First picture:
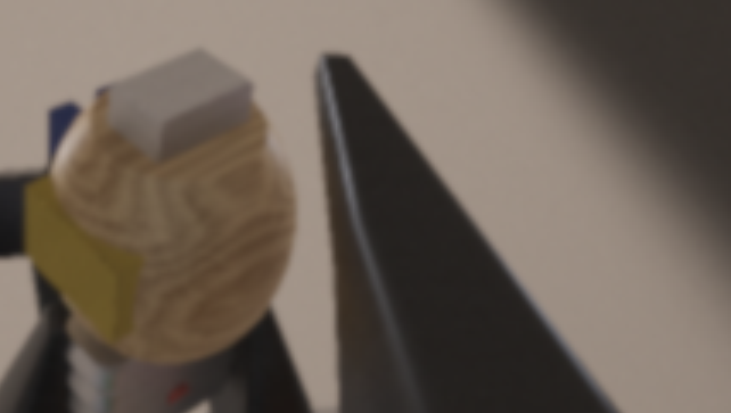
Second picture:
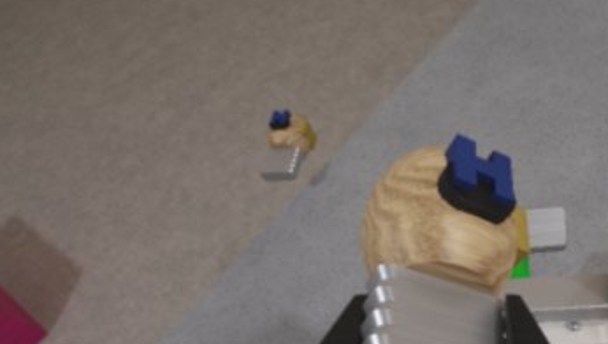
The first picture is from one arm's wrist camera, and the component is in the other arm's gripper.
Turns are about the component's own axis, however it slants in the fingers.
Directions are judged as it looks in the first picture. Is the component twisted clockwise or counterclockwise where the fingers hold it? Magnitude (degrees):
29° counterclockwise

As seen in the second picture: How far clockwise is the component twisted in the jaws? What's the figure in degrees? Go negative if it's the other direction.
29

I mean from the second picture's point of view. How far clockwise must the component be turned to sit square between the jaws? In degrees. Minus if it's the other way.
-29
